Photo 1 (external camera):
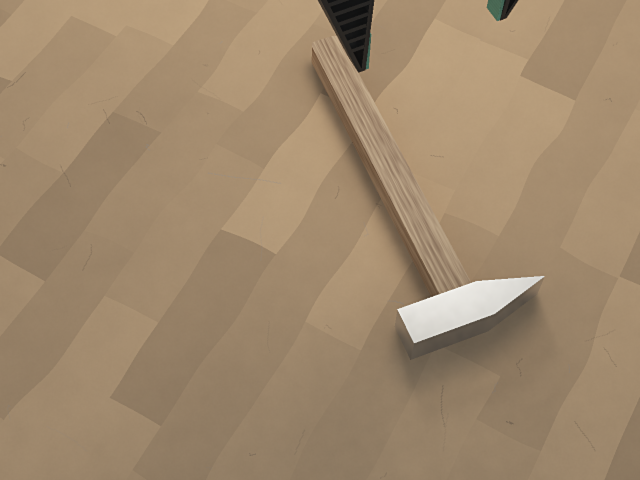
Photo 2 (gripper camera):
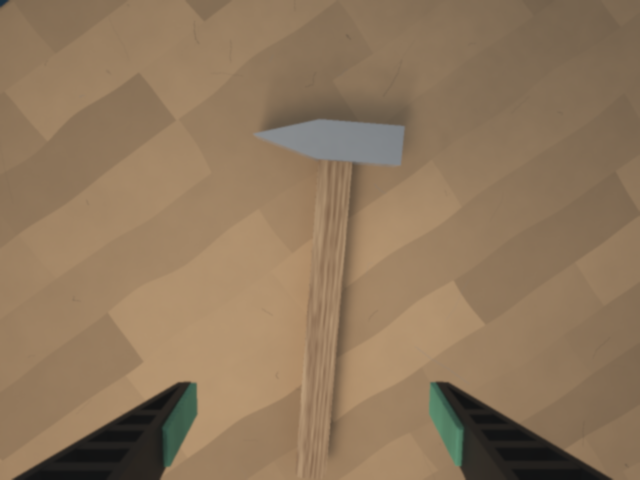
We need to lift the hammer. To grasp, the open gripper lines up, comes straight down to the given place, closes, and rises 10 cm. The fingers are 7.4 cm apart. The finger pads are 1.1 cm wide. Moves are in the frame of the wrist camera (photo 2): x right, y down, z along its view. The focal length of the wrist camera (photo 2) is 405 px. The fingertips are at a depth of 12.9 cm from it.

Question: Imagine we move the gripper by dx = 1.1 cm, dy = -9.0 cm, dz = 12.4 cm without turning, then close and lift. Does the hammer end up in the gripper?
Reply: Yes.
